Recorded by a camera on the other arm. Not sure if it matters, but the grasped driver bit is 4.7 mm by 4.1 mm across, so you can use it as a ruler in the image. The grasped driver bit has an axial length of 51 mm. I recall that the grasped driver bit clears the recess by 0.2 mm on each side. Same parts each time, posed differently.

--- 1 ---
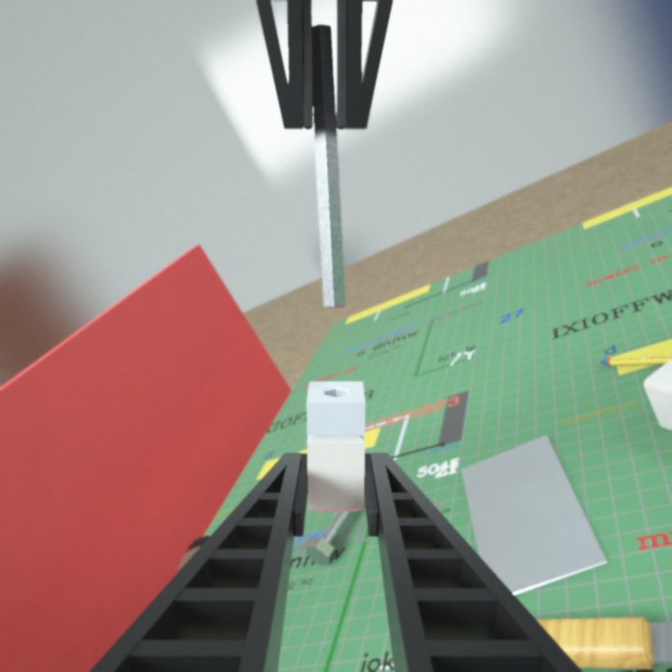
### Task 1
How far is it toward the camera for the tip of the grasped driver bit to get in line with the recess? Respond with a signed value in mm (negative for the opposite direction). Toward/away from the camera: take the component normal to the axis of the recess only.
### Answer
1.9

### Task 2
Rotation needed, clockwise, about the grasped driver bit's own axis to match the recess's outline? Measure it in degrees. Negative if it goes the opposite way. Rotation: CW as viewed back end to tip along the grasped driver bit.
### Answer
-3
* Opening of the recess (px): [335, 391]
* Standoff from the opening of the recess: 16.7 mm

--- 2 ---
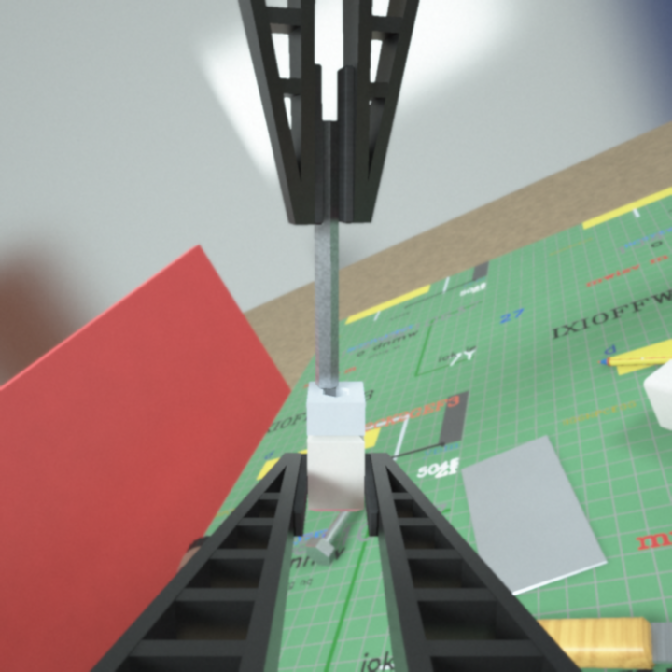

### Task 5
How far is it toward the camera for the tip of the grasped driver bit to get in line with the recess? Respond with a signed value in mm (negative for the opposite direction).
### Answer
2.7

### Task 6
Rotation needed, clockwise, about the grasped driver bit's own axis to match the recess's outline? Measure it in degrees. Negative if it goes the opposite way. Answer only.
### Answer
19
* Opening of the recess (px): [335, 391]
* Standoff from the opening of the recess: 0.2 mm

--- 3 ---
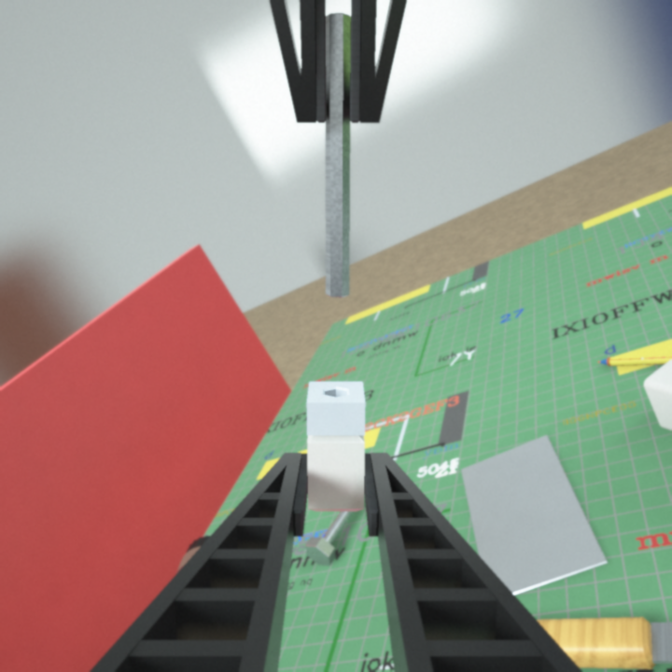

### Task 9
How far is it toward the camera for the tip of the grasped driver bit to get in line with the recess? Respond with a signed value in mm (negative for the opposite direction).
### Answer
6.1

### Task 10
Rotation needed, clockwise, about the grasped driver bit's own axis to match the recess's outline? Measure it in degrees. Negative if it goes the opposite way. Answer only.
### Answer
22
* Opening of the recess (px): [335, 391]
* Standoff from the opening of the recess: 18.0 mm

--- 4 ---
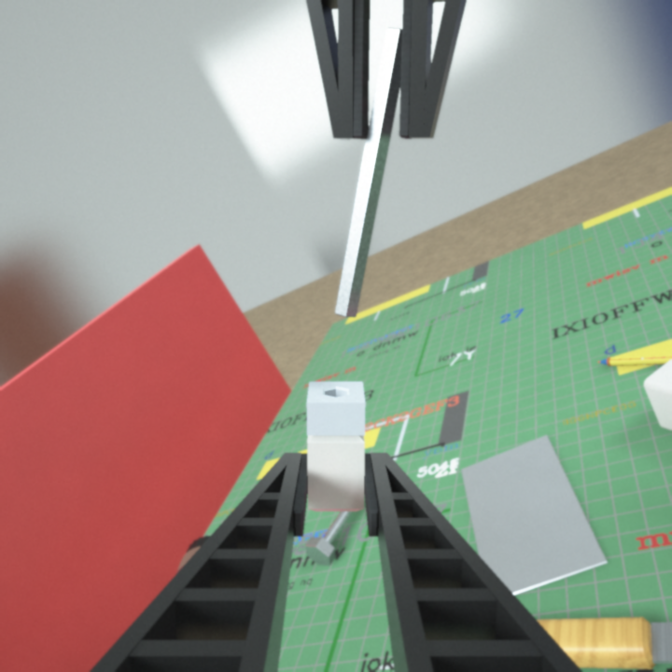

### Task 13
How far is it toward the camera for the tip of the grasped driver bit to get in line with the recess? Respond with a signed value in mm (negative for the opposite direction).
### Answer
1.2

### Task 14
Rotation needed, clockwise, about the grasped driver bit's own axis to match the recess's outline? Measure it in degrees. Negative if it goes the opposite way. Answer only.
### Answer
-1
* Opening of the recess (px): [335, 391]
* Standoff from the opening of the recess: 15.3 mm

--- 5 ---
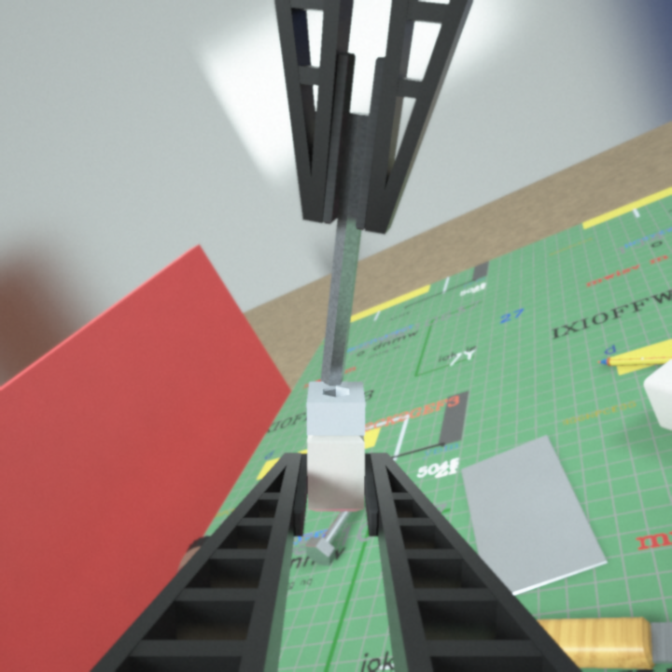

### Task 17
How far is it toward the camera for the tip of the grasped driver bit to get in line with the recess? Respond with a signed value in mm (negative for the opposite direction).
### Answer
1.4

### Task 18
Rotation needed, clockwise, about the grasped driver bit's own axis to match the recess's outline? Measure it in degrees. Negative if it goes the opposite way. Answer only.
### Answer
-15
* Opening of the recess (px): [335, 391]
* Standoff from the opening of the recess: 1.7 mm

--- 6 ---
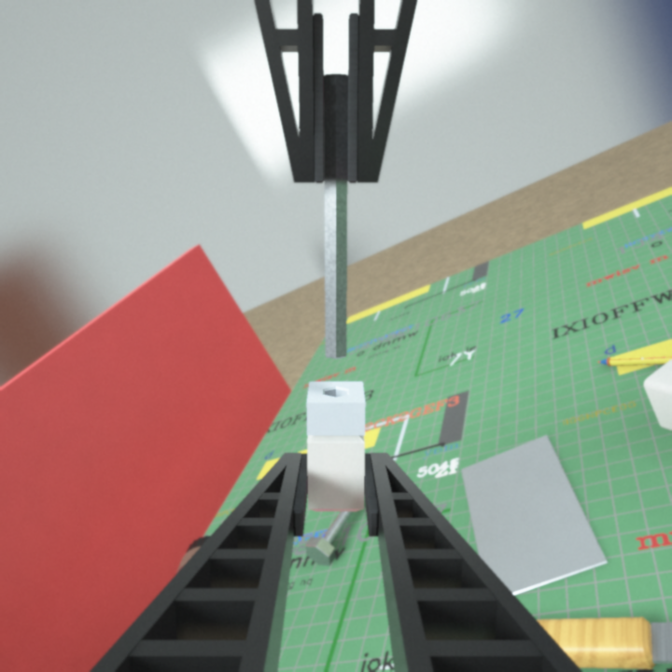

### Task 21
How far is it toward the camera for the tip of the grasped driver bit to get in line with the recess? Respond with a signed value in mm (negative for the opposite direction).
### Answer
0.0

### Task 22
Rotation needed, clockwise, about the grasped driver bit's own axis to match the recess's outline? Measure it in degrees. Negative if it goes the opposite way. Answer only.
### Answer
0
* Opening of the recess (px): [335, 391]
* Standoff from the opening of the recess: 7.5 mm

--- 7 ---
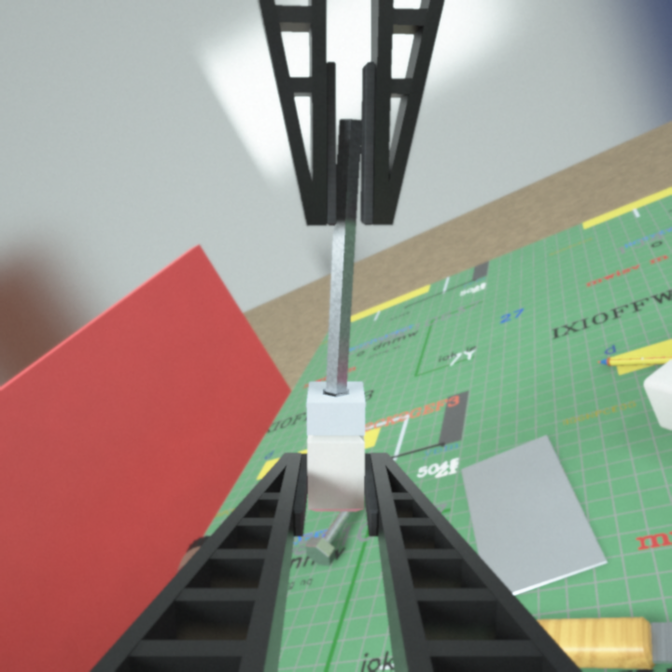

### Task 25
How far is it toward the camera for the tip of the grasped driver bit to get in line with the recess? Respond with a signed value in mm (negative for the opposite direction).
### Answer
-0.2

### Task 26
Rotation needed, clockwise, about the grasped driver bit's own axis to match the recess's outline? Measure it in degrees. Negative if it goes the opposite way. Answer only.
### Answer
0
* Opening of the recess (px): [335, 391]
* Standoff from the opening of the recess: 0.2 mm

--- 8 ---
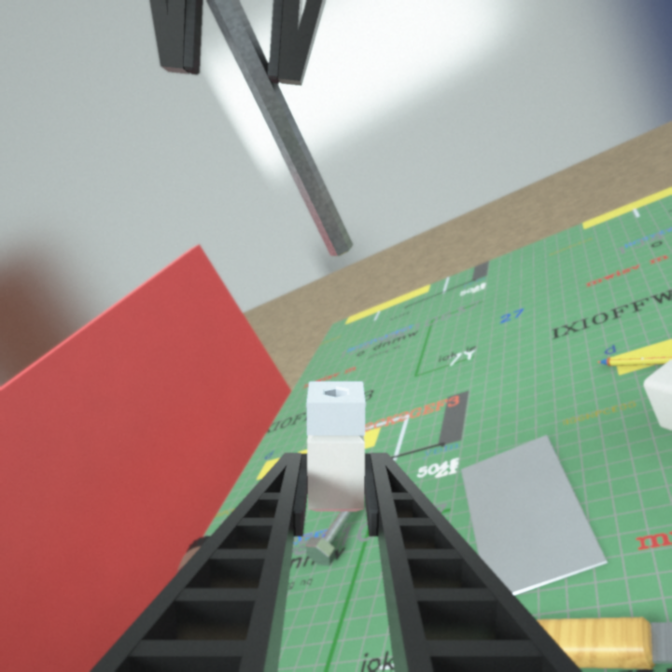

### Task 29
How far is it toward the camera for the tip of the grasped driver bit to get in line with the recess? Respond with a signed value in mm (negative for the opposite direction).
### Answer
0.2

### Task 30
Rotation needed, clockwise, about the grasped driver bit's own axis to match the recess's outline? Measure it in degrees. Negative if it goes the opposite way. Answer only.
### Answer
-24
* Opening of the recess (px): [335, 391]
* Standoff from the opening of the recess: 27.6 mm
